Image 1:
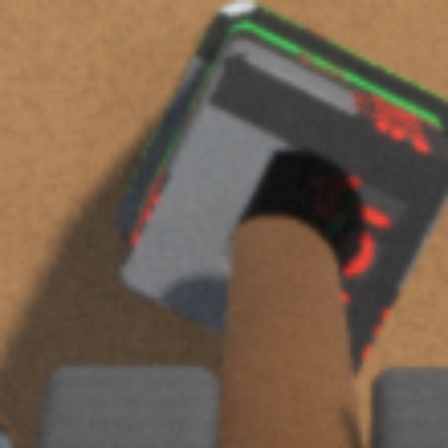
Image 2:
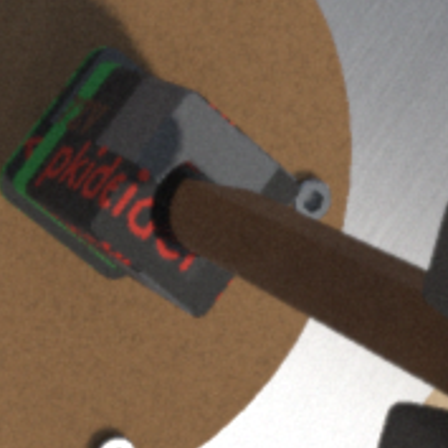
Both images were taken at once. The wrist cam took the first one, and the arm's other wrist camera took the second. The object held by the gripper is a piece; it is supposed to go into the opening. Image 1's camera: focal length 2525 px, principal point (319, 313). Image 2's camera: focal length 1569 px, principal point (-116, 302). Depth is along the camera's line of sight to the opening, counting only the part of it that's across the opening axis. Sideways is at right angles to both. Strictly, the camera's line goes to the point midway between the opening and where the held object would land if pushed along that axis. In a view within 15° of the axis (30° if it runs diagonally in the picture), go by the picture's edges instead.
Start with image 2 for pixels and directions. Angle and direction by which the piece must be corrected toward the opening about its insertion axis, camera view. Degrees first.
27° clockwise
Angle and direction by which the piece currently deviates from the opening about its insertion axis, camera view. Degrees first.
27° counterclockwise
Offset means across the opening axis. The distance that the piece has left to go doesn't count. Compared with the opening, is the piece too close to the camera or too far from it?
Too close
